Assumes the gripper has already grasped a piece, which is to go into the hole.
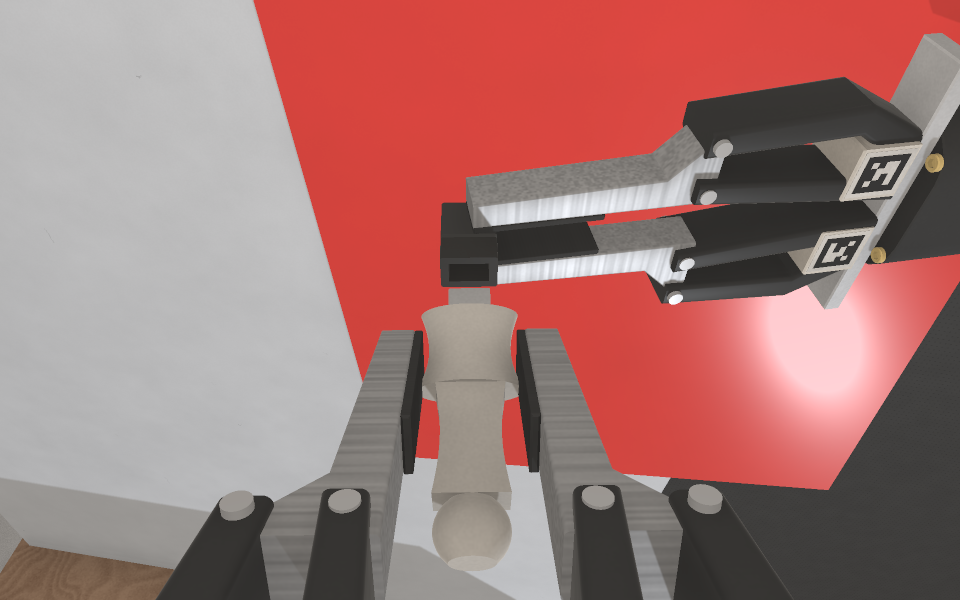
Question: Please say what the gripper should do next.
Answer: It's lined up and straight, so slide it straight in.

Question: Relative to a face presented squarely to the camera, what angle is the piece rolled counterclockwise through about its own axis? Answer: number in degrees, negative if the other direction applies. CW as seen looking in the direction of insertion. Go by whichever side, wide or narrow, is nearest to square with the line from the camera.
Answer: 0.0
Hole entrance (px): [469, 272]
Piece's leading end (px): [469, 296]
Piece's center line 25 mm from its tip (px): [470, 375]
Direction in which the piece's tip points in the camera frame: [-0.01, -0.73, 0.68]
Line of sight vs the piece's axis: 46.6 degrees
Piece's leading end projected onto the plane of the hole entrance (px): [469, 272]
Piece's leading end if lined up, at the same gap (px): [469, 296]
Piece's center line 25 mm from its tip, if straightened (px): [470, 375]
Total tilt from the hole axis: 0.0 degrees
